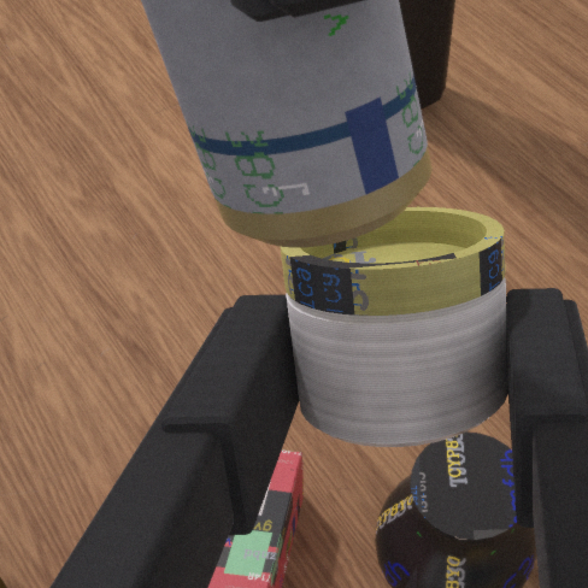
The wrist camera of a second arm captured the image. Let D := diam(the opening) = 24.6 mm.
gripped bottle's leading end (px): (332, 203)
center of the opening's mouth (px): (393, 234)
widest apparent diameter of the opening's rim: 189 px
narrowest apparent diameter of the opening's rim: 51 px
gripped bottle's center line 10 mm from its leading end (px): (304, 106)
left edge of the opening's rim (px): (298, 241)
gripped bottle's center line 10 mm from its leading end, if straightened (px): (321, 98)
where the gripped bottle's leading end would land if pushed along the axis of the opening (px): (342, 307)

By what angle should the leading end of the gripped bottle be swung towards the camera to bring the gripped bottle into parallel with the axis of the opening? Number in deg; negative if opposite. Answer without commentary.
12

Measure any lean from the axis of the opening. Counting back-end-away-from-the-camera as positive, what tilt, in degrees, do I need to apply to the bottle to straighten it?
12 degrees

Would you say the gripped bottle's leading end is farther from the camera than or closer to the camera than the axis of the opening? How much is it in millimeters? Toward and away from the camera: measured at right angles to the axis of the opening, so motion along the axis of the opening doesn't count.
25.9 mm closer

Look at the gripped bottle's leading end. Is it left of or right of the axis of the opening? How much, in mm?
6.4 mm left

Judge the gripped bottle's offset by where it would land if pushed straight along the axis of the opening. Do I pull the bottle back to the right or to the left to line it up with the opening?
right

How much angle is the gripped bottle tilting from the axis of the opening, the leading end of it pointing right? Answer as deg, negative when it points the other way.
9

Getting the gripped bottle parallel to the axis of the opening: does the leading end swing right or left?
left
